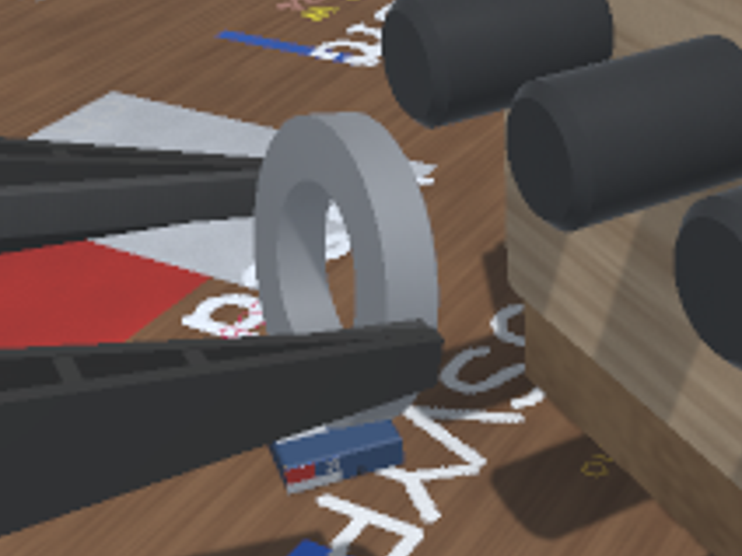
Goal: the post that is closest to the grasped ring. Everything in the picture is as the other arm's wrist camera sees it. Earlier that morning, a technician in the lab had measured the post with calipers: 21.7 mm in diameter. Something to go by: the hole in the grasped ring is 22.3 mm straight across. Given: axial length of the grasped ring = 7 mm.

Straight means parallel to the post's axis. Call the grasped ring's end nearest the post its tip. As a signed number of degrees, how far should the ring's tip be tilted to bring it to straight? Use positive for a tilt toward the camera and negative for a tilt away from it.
+6°

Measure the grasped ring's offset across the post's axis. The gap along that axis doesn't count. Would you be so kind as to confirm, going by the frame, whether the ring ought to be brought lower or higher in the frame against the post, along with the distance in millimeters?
Higher, 6.7 mm

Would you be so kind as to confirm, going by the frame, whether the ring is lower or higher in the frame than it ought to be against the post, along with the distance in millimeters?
Lower, 6.7 mm

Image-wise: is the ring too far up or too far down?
Too far down

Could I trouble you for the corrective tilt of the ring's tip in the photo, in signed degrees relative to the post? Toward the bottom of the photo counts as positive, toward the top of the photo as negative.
-9°

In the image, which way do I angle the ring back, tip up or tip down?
Tip up

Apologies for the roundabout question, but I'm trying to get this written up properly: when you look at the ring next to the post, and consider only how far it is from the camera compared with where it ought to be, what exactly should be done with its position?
Move it farther from the camera

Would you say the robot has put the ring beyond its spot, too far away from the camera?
No

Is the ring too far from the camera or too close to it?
Too close to the camera, by 10.2 mm.
